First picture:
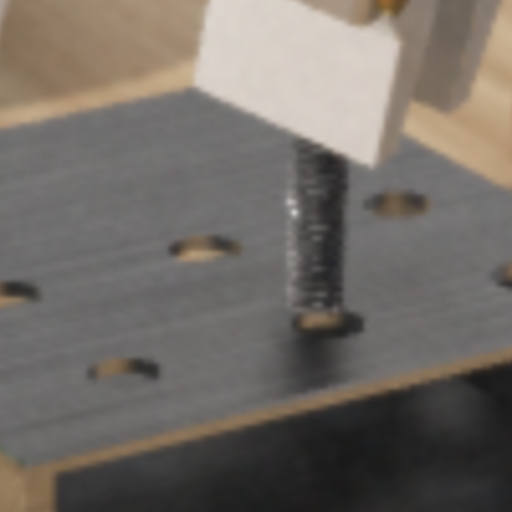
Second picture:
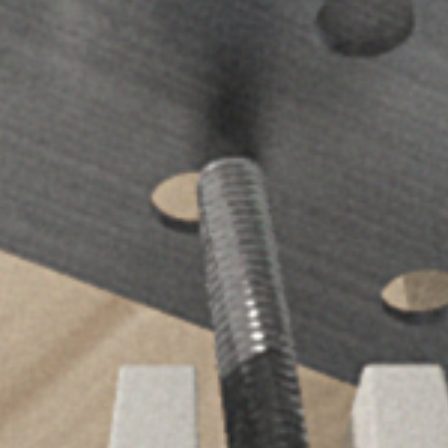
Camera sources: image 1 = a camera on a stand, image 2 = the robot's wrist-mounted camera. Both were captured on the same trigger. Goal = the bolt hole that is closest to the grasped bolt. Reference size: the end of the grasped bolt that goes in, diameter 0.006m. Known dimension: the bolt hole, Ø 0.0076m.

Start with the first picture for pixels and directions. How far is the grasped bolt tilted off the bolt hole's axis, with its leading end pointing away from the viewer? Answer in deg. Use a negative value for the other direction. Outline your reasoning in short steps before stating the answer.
Leading end at (314, 306)
10 mm back along its center line: (317, 211)
If it were straight, that would be at (314, 213)
The difference has a component of 1.7 px away from the viewer
At about 3.67 px/mm, that's 1.7 / 3.67 = 0.5 mm
Its rear end leans asin(0.5 / 10) = 3° that way, so its leading end points toward the viewer
=> -3
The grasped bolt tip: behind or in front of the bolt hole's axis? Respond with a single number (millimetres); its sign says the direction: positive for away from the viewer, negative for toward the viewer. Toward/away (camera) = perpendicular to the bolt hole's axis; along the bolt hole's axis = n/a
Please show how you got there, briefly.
The first picture: leading end at (314, 306), bolt hole at (330, 323)
The second picture: leading end at (231, 180), bolt hole at (196, 204)
Let g be the gap along the axis, d the offset away from the first picture's camera, and s the offset to the right in the first picture
s ≈ -1.6 mm
In the first picture it looks 1.7 mm out along the axis: 0.92 g + 0.38 d = 1.7
In the second picture it looks 2.9 mm across the axis (right is positive): 0.92 d + 0.39 s = 2.9
Solving: g = 0.3 mm, d = 3.8 mm
=> 3.8
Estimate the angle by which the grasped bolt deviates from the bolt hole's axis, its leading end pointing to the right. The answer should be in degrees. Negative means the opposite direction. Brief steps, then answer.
Leading end at (314, 306)
10 mm back along its center line: (317, 211)
If it were straight, that would be at (314, 213)
The difference has a component of 2.4 px to the right
At about 10.07 px/mm, that's 2.4 / 10.07 = 0.2 mm
Its rear end leans asin(0.2 / 10) = 1° that way, so its leading end points to the left
=> -1
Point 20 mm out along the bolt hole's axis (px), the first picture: (331, 134)
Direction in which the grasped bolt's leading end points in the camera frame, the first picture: [-0.01, 0.91, 0.42]
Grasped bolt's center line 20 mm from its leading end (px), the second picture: (259, 387)
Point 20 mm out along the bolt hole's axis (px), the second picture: (205, 409)
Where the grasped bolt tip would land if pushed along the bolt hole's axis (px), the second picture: (230, 178)
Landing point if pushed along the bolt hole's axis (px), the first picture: (314, 309)
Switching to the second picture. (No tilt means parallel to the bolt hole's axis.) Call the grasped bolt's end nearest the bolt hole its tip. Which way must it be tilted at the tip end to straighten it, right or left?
right
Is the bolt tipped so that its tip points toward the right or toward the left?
Its tip points toward the left.
